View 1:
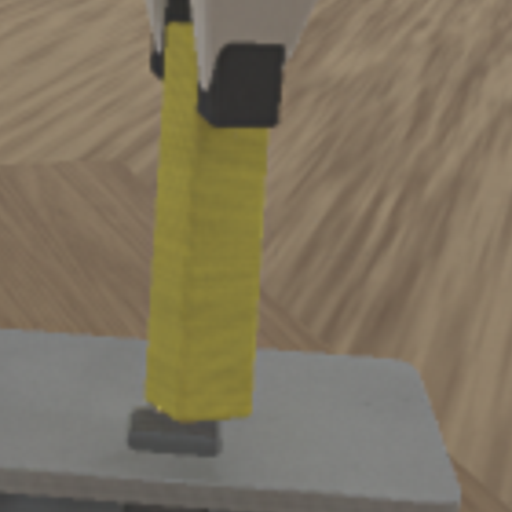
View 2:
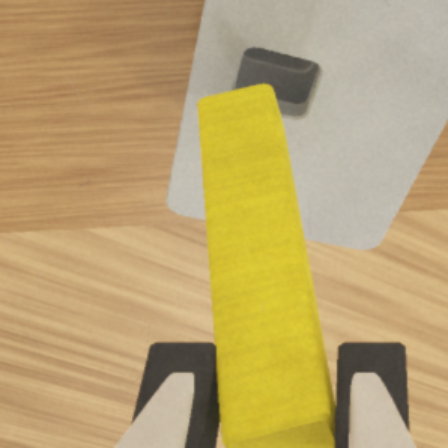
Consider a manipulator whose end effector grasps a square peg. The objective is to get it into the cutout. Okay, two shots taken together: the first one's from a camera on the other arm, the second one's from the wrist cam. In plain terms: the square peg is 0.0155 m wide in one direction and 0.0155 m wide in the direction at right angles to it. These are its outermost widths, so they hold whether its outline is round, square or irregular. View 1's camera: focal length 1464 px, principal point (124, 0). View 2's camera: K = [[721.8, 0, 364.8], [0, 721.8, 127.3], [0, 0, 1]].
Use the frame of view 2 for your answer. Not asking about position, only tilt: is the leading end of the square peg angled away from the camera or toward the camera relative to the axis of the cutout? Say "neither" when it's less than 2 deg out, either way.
neither

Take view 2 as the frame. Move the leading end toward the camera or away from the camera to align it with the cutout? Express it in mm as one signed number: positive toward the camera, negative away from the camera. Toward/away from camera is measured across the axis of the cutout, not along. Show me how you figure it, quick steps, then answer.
View 2: leading end at (241, 113), cutout at (275, 84)
View 1: leading end at (197, 409), cutout at (174, 430)
Let g be the gap along the axis, d the offset away from view 2's camera, and s the offset to the right in view 2
s ≈ -6.0 mm
In view 2 it looks 7.0 mm out along the axis: 0.65 g + 0.76 d + 0.02 s = 7.0
In view 1 it looks 3.8 mm across the axis (right is positive): 0.99 d - 0.12 s = 3.8
Solving: g = 7.3 mm, d = 3.1 mm
Final answer: 3.1

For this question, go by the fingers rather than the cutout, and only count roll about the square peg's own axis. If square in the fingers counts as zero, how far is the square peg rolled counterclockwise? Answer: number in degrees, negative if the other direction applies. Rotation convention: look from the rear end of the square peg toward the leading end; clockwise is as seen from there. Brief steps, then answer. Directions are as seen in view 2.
Across its leading end, its midline runs from (208, 121) to (274, 106)
Square in the fingers, that would run from (208, 118) to (275, 109)
So it's rolled about 7° counterclockwise
Final answer: 7

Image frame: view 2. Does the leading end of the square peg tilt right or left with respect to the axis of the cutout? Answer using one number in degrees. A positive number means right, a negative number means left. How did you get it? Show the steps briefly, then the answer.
Leading end at (241, 113)
50 mm back along its center line: (270, 330)
If it were straight, that would be at (202, 327)
The difference has a component of 67.5 px right
At about 6.32 px/mm, that's 67.5 / 6.32 = 10.7 mm
Its rear end leans asin(10.7 / 50) = 12° that way, so its leading end points left
Final answer: -12

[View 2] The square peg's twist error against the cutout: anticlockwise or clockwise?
The twist error is anticlockwise.

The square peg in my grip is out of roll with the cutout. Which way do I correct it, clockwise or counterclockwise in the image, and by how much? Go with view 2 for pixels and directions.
Clockwise, by 25°.
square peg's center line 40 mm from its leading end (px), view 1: (210, 186)
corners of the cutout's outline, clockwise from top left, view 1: (130, 406), (218, 413), (220, 456), (127, 449)
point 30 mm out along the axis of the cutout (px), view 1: (186, 276)
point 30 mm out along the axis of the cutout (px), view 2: (261, 190)
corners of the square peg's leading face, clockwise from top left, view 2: (199, 98), (267, 82), (281, 128), (217, 143)
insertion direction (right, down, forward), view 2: [0.00, -0.69, 0.72]
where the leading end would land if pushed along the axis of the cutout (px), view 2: (245, 91)
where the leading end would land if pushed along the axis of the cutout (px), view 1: (194, 447)

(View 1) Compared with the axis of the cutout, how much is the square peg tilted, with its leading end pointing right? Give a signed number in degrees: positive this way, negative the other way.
1
